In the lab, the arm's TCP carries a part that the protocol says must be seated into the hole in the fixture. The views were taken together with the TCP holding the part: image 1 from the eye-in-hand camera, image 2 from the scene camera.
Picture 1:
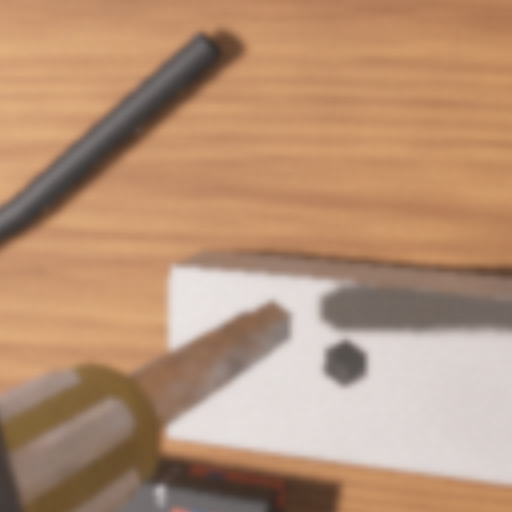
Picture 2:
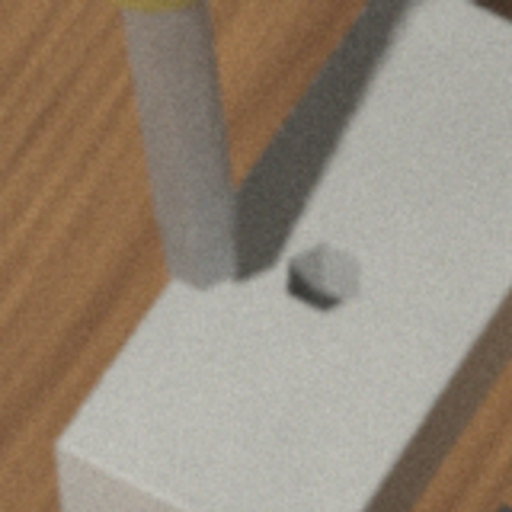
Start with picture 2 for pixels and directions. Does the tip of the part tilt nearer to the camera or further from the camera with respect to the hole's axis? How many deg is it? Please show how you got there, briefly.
If it were straight, the part would be seen about 33° from end-on
It's seen about 29° from end-on
Its back end leans 33 - 29 = 4° nearer to the camera, so its tip points further from the camera
Answer: Further, 4°

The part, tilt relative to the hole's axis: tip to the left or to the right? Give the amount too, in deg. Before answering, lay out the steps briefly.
Tip at (203, 259)
30 mm back along its center line: (182, 119)
If it were straight, that would be at (198, 102)
The difference has a component of 16.1 px to the left
At about 9.52 px/mm, that's 16.1 / 9.52 = 1.7 mm
Its back end leans asin(1.7 / 30) = 3° that way, so its tip points to the right
Answer: Right, 3°

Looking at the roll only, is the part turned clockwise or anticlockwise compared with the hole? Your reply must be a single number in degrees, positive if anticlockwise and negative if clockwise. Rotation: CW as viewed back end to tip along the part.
0

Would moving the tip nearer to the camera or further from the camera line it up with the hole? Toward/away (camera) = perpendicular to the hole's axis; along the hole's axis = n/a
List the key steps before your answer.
Picture 2: tip at (203, 259), hole at (323, 277)
Picture 1: tip at (272, 323), hole at (345, 363)
Let g be the gap along the axis, d the offset away from picture 2's camera, and s the offset to the right in picture 2
s ≈ -13.6 mm
In picture 2 it looks 1.7 mm out along the axis: 0.54 g + 0.84 d + 0.02 s = 1.7
In picture 1 it looks 1.6 mm out along the axis: 0.32 g - 0.83 d + 0.46 s = 1.6
Solving: g = 11.5 mm, d = -5.0 mm
Answer: Further
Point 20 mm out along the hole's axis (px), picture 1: (323, 395)
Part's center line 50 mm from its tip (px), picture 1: (148, 400)
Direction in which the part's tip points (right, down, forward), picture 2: [0.03, 0.38, 0.92]
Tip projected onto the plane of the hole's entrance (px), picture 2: (205, 315)
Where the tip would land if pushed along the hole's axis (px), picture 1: (287, 308)

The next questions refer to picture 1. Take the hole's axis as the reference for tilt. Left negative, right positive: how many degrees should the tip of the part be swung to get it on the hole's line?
-5°
